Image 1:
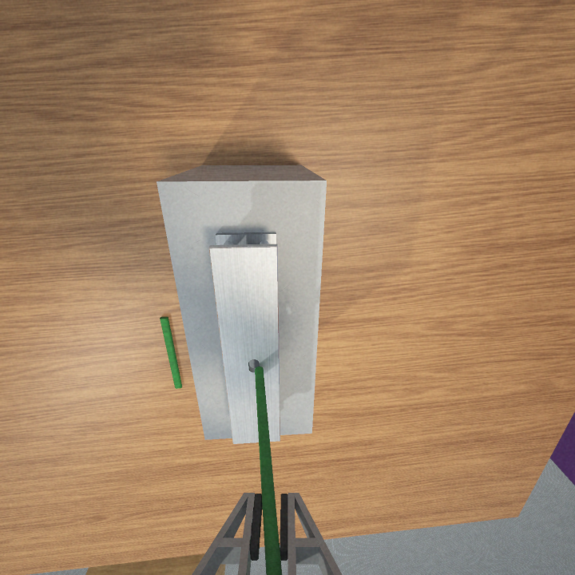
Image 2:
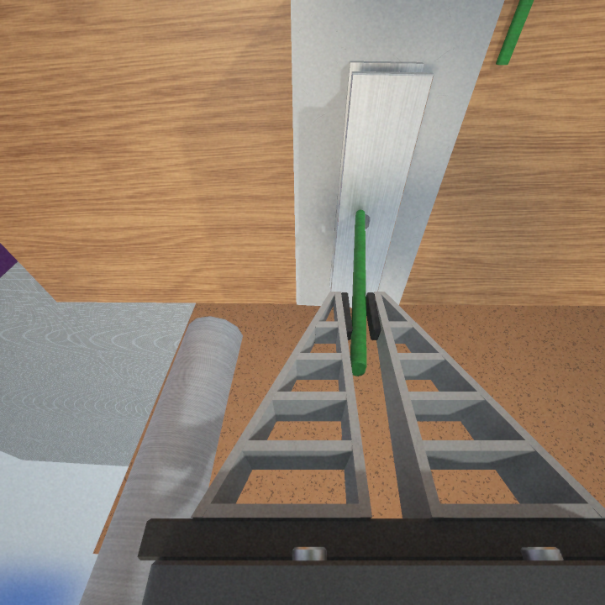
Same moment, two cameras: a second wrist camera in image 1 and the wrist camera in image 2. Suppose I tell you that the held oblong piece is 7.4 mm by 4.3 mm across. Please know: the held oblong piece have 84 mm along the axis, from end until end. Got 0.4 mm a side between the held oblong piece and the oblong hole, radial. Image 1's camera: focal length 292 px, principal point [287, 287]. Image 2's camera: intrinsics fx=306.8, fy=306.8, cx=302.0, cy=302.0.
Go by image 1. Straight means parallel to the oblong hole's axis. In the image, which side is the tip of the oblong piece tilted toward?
Left
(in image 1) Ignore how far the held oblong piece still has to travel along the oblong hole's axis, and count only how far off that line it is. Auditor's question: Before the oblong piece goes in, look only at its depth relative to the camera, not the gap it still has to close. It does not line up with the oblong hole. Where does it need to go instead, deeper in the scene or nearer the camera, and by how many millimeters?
Nearer the camera, 3.0 mm
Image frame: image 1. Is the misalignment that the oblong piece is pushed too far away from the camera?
Yes
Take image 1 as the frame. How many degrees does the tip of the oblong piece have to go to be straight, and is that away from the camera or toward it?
2°, away from the camera
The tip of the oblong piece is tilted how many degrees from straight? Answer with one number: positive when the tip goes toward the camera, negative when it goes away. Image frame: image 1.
+2°
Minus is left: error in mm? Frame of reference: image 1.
2.6 mm
